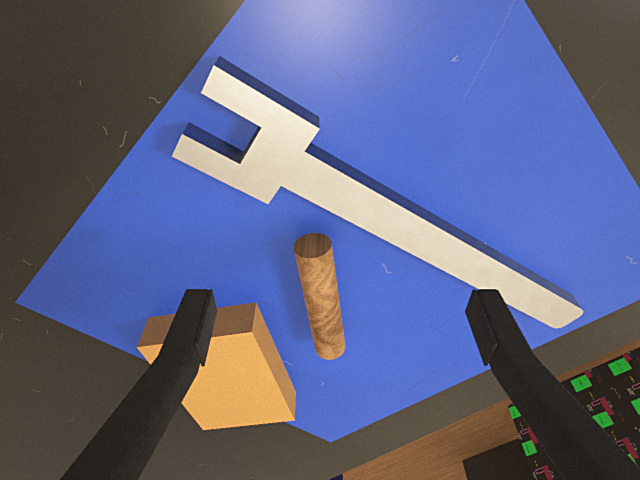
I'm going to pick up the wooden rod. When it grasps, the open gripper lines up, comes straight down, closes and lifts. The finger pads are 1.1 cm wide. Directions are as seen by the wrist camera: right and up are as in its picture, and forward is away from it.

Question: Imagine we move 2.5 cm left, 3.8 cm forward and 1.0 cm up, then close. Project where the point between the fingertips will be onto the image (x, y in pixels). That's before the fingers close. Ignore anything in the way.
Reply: (280, 264)

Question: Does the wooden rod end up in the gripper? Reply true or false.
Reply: false
